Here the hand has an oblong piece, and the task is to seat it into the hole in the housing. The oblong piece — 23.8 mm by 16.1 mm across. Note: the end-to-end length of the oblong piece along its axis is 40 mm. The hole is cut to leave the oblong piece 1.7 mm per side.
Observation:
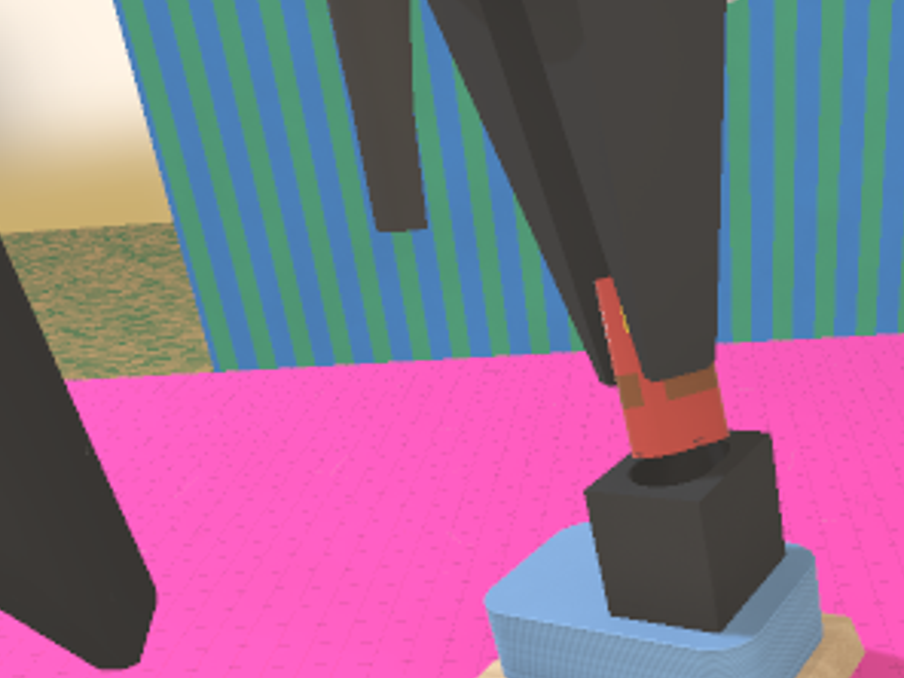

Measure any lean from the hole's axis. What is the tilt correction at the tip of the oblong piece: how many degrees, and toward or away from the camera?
14.7° away from the camera
